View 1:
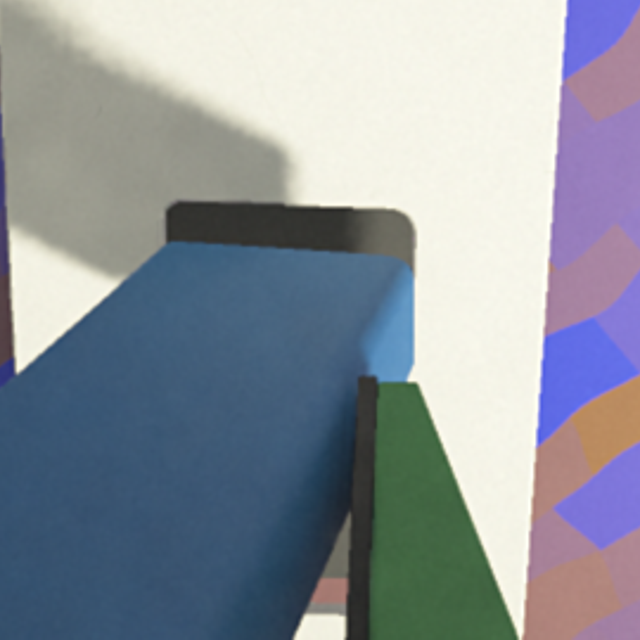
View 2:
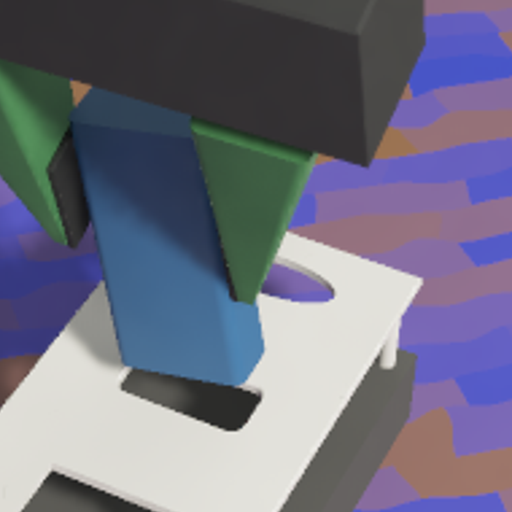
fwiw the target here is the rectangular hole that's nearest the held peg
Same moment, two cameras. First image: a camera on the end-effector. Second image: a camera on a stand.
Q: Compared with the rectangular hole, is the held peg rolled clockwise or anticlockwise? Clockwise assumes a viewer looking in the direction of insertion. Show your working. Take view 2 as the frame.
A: Across its tip, its midline runs from [131, 343] to [256, 366]
Matched to the rectangular hole, that would run from [132, 341] to [254, 368]
So it's rolled about 3° anticlockwise
So: Anticlockwise
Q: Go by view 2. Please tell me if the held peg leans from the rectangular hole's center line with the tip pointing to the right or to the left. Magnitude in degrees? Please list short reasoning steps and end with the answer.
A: Tip at [192, 354]
50 mm back along its center line: [162, 193]
If it were straight, that would be at [197, 205]
The difference has a component of 35.8 px to the left
At about 4.23 px/mm, that's 35.8 / 4.23 = 8.5 mm
Its tail end leans asin(8.5 / 50) = 10° that way, so its tip points to the right
So: Right, 10°
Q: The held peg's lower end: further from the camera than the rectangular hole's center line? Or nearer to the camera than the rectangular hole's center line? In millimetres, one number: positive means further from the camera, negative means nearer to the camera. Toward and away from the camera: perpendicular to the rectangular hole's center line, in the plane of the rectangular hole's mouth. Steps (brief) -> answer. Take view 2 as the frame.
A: View 2: tip at [192, 354], rectangular hole at [190, 388]
View 1: tip at [283, 310], rectangular hole at [287, 263]
Let g be the gap along the axis, d the offset away from view 2's camera, and s the offset to the right in view 2
s ≈ 0.5 mm
In view 2 it looks 8.3 mm out along the axis: 0.69 g + 0.72 d = 8.3
In view 1 it looks 5.9 mm out along the axis: 0.4 g - 0.71 d - 0.58 s = 5.9
Solving: g = 13.3 mm, d = -1.2 mm
So: -1.2
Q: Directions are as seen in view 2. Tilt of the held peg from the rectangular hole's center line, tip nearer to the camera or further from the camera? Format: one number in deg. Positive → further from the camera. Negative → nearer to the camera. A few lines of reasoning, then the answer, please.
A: Tip at [192, 354]
50 mm back along its center line: [162, 193]
If it were straight, that would be at [197, 205]
The difference has a component of 13.3 px further from the camera
At about 2.79 px/mm, that's 13.3 / 2.79 = 4.8 mm
Its tail end leans asin(4.8 / 50) = 6° that way, so its tip points nearer to the camera
So: -6
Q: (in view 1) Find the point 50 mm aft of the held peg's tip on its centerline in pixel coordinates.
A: [113, 536]
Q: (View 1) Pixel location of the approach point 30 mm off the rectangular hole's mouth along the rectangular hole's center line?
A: [259, 365]
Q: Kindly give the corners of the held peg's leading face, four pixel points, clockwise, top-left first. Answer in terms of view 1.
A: [153, 240], [414, 257], [415, 381], [160, 359]
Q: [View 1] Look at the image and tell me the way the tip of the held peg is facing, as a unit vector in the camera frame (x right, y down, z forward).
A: [0.20, -0.22, 0.96]
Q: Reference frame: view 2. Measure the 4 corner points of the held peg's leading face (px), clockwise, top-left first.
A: [145, 323], [269, 345], [242, 388], [116, 364]
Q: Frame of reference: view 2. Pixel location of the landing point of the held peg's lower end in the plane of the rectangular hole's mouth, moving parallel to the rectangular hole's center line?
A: [191, 391]
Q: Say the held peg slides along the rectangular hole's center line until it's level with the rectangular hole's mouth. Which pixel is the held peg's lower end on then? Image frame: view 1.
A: [293, 269]
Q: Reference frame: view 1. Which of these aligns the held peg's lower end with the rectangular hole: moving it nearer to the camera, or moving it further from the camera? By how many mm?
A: Nearer, 0.7 mm
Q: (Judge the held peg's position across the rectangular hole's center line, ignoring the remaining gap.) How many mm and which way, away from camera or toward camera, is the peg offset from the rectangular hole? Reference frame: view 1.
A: 0.7 mm away from the camera.
